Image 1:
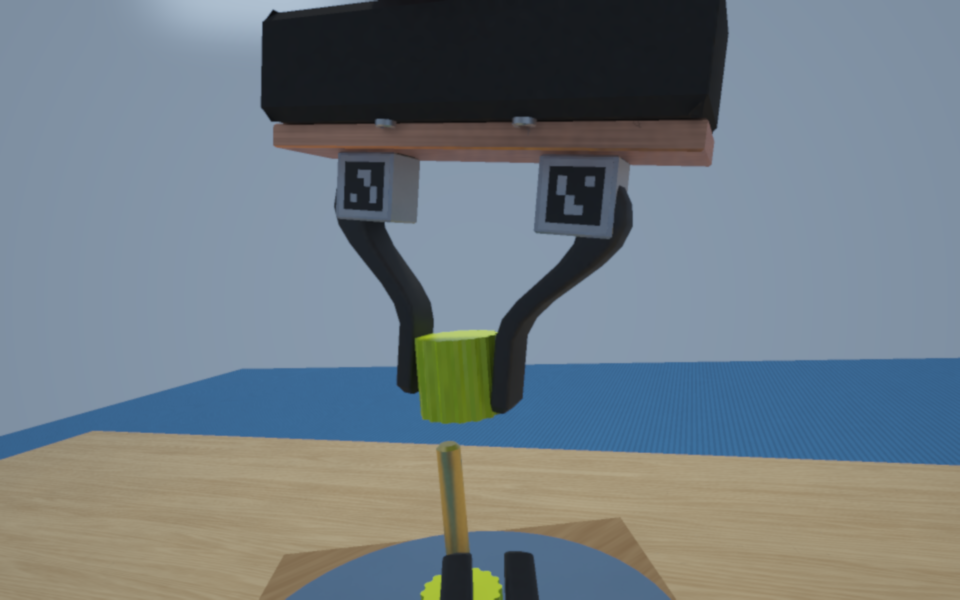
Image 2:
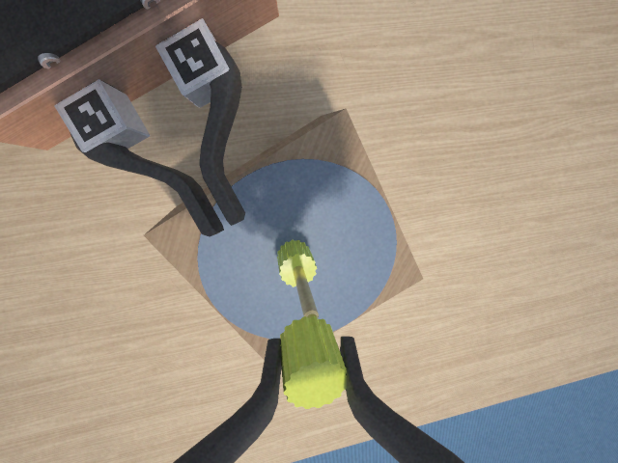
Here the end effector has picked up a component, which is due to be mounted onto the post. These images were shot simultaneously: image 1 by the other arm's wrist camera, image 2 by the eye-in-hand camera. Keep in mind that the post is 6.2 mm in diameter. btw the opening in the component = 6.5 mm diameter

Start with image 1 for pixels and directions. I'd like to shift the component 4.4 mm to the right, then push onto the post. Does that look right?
Not yet. That move goes the wrong way. Shift the component 4.4 mm to the left. Then slide it straight on.
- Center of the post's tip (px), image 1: (447, 443)
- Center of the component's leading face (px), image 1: (462, 412)
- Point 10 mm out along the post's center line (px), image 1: (444, 404)
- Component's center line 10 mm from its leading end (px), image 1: (459, 372)
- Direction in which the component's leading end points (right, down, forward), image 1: [0.07, 1.00, 0.06]
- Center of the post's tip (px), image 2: (311, 318)
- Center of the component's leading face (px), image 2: (306, 338)
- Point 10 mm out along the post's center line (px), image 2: (317, 336)
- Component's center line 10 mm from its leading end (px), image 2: (311, 360)
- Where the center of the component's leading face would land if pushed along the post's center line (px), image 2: (303, 324)
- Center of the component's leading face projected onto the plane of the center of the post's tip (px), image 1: (465, 441)
